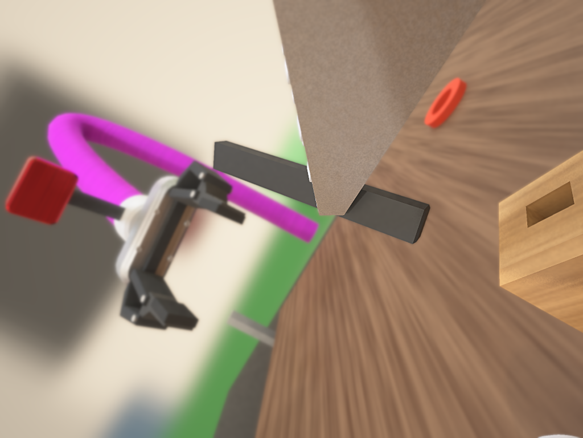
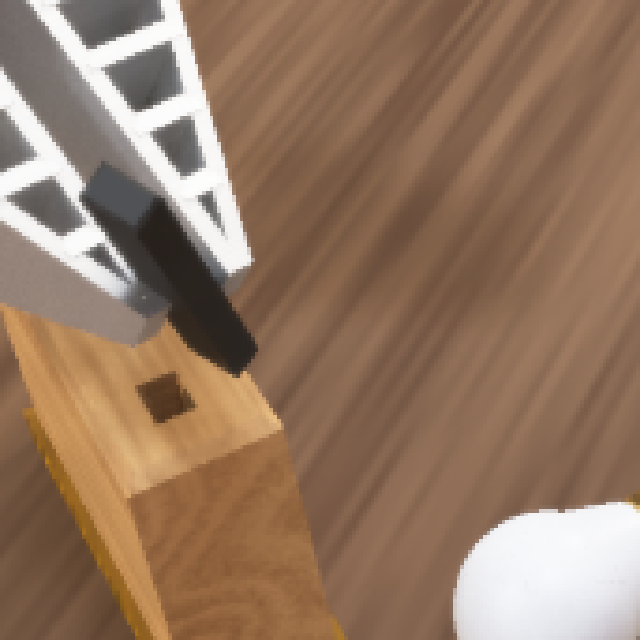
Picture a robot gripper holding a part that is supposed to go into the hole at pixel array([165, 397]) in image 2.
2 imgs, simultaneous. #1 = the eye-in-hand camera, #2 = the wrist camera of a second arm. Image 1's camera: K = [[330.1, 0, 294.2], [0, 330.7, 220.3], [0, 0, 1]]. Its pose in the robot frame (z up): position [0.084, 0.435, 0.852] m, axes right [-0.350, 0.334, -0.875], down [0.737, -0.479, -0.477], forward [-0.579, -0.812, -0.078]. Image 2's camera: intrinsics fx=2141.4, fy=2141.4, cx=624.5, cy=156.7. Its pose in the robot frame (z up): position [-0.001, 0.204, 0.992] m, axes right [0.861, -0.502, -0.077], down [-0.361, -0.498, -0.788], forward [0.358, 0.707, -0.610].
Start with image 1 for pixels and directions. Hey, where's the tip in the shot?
(423, 225)
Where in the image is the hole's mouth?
(548, 205)
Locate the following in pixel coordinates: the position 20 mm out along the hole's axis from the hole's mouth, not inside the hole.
(449, 146)
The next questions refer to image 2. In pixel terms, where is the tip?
(224, 349)
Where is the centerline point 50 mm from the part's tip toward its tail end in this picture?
(125, 205)
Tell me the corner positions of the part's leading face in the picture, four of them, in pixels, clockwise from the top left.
(212, 324), (254, 350), (237, 374), (195, 348)
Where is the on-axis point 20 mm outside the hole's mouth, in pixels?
(130, 275)
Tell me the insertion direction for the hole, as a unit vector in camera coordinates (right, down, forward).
[0.08, 0.79, 0.61]
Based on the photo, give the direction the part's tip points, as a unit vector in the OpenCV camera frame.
[0.01, 0.36, 0.93]
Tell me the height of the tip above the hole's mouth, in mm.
14.5 mm
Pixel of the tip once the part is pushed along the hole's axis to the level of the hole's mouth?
(247, 437)
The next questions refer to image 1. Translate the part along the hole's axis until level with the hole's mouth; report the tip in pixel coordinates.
(488, 261)
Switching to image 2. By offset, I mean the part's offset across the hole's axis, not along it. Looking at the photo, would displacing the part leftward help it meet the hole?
Yes
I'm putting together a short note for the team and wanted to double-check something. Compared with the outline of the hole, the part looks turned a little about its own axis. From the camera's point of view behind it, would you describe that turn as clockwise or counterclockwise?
Counterclockwise
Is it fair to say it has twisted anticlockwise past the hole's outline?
Yes
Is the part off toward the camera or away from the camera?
toward the camera
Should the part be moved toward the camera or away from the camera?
away from the camera
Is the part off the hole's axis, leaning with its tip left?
No
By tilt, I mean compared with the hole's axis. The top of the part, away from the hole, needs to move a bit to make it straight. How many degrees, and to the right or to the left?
7° to the right
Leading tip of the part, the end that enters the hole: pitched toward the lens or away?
Away
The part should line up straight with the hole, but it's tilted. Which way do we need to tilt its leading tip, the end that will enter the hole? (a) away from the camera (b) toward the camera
b
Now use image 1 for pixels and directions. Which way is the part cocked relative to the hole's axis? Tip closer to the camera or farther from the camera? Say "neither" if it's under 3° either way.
Closer
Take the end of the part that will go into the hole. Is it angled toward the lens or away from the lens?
Toward the lens
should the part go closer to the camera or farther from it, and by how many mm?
closer to the camera, 3.0 mm
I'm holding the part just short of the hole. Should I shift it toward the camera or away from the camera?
I should shift it toward the camera.
